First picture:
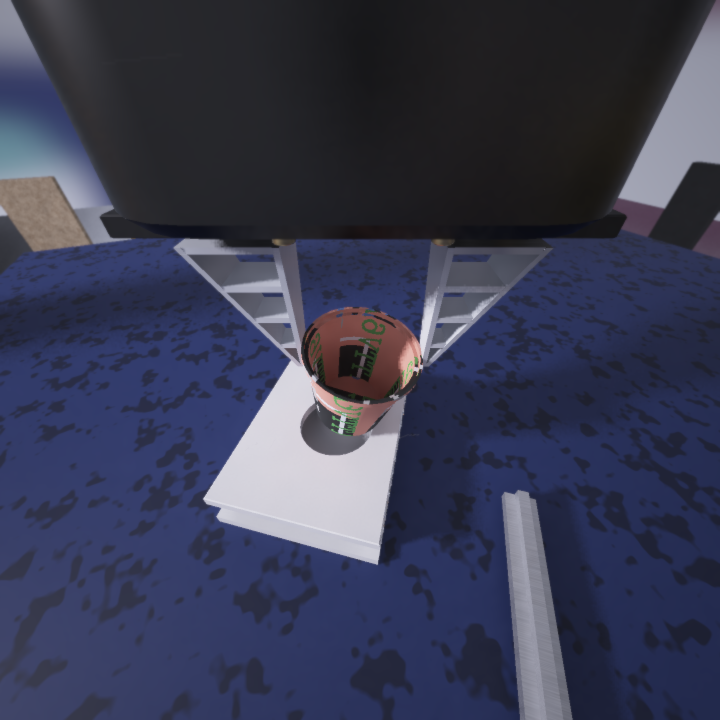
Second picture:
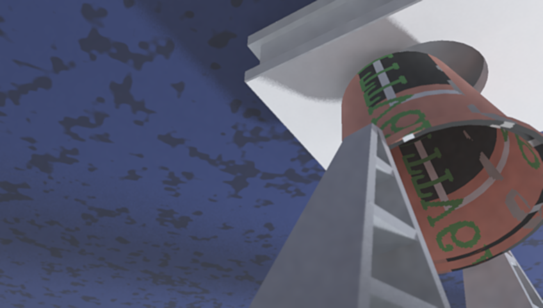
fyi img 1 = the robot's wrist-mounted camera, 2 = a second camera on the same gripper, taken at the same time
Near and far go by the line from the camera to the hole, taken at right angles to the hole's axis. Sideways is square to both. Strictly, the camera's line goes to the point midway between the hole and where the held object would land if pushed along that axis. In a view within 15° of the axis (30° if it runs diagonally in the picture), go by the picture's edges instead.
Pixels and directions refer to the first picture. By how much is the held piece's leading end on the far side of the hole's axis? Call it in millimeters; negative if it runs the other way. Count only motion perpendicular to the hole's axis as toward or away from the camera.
5
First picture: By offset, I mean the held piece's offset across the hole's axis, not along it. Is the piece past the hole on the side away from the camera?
Yes
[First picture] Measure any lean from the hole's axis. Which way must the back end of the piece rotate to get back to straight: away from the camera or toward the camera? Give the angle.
Away from the camera, 12°
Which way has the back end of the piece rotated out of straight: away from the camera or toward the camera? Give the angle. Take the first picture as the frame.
Toward the camera, 12°
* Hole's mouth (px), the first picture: x=336, y=422
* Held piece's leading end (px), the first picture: x=350, y=403
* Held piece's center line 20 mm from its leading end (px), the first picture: x=356, y=379
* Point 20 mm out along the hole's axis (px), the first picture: x=334, y=392
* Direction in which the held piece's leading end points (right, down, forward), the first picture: [-0.15, 0.61, 0.78]
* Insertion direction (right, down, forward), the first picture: [0.00, 0.76, 0.65]
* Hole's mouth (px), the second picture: x=424, y=88
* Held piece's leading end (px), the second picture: x=397, y=103
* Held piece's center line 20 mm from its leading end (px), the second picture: x=418, y=149
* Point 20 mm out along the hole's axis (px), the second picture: x=440, y=144
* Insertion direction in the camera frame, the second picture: [0.02, -0.80, 0.60]
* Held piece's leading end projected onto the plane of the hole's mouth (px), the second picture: x=394, y=88
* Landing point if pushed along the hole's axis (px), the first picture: x=350, y=412
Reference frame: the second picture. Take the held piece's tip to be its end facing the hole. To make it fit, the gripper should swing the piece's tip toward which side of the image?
Right
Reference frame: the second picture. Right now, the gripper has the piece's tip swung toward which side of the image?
Left
